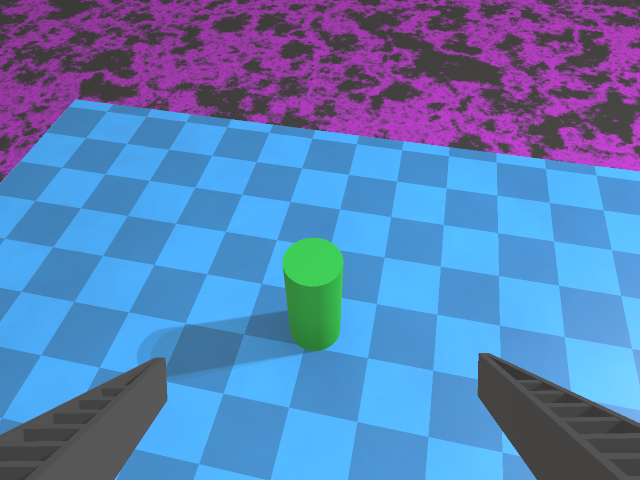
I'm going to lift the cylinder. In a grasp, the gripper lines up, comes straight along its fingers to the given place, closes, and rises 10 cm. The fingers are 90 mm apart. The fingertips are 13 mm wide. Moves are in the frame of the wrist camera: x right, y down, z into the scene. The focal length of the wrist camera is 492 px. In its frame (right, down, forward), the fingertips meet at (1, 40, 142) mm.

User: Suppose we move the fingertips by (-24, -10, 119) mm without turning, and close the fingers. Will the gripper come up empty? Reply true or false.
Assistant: false
